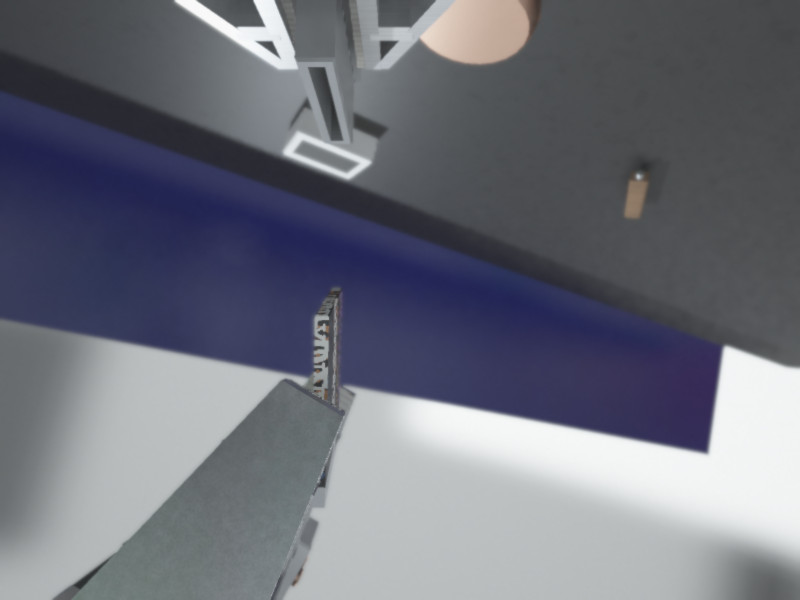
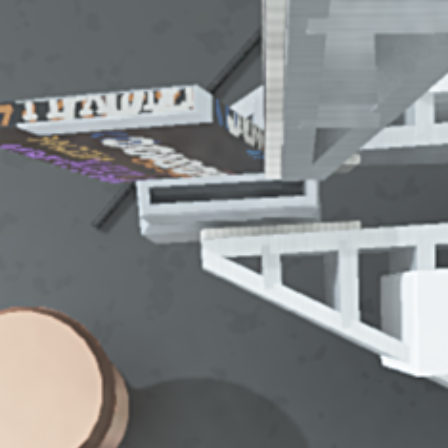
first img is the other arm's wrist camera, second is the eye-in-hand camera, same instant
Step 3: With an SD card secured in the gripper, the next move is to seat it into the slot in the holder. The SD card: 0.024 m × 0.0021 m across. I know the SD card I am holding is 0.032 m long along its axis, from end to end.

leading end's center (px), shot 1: [330, 299]
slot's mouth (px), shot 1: [328, 109]
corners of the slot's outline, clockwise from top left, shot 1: [307, 67], [325, 67], [343, 141], [330, 141]
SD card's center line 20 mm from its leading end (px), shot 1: [328, 407]
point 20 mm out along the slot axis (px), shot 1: [325, 218]
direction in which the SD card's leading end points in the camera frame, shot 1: [0.05, -0.98, -0.19]
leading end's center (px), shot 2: [201, 168]
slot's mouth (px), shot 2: [228, 191]
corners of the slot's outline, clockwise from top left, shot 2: [148, 186], [306, 177], [307, 196], [149, 205]
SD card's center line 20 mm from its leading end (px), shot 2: [127, 135]
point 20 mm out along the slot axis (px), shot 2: [225, 174]
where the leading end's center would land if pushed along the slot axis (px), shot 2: [211, 198]
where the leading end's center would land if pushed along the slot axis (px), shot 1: [335, 117]
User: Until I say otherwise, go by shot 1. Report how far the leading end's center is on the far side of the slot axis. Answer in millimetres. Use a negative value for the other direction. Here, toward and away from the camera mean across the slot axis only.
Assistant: +2.5
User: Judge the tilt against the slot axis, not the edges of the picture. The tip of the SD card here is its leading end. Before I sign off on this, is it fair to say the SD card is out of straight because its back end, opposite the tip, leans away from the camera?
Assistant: Yes
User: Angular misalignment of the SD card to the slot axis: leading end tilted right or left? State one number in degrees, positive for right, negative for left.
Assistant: 0
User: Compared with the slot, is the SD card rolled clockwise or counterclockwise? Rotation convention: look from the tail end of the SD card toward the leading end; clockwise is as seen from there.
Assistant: clockwise
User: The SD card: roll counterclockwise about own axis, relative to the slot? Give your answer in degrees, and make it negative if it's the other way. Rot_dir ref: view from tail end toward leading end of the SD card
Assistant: -2
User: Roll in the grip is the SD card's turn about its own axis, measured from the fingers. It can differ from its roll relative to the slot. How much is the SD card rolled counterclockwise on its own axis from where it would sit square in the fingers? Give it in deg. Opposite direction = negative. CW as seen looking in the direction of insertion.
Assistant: 0
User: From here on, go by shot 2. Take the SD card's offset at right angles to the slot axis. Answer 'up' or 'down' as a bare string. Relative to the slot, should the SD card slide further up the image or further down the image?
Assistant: up
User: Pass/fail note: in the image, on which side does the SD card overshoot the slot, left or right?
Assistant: Left
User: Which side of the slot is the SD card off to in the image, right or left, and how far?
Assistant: Left, 2.6 mm
